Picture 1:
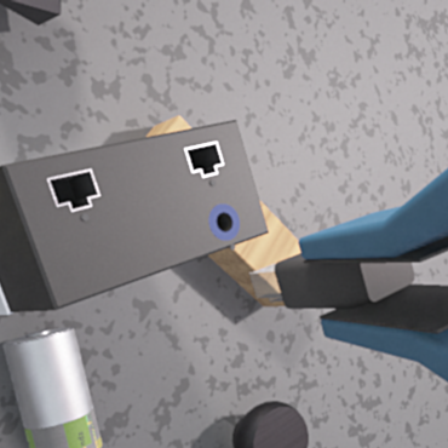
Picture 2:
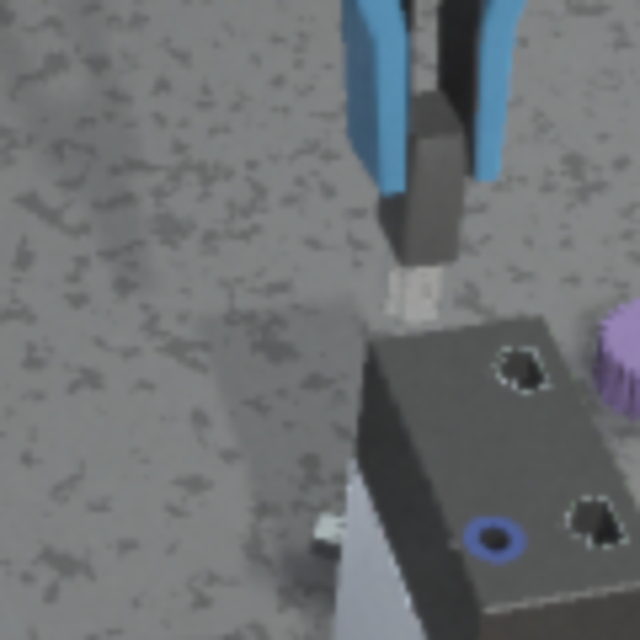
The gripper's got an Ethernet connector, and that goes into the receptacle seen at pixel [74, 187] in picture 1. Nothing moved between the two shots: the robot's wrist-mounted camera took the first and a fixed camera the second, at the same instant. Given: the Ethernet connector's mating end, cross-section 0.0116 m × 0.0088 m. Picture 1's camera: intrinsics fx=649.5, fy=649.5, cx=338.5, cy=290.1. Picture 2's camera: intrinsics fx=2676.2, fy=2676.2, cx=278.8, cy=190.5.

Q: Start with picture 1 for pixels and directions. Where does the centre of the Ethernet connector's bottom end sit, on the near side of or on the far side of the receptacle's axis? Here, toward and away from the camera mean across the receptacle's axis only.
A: Far side

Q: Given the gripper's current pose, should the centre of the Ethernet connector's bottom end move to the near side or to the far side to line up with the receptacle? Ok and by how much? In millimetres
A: Near side, 25 mm

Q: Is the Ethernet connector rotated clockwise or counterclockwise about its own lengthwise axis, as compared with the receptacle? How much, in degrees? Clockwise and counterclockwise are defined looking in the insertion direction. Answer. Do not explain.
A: 0°

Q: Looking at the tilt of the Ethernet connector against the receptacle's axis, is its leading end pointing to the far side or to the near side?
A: Far side

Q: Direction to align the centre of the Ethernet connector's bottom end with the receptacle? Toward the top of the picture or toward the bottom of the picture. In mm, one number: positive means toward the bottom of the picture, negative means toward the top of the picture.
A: -34
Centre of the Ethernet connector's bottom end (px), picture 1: [270, 278]
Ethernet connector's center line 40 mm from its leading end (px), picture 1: [377, 271]
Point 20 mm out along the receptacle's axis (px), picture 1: [107, 175]
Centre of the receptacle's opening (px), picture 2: [525, 369]
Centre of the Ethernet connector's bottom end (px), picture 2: [410, 303]
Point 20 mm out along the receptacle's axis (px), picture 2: [536, 298]
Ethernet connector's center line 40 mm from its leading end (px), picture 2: [427, 129]
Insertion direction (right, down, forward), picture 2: [-0.06, 0.77, 0.64]
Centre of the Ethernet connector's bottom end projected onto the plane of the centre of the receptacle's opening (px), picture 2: [391, 467]
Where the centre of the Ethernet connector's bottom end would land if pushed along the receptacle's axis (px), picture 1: [180, 286]

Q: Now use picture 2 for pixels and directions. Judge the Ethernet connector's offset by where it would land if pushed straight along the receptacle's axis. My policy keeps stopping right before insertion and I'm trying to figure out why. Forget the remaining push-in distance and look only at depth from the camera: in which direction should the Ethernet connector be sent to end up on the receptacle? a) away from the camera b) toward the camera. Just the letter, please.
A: a

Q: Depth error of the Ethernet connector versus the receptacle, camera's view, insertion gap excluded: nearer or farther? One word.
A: nearer
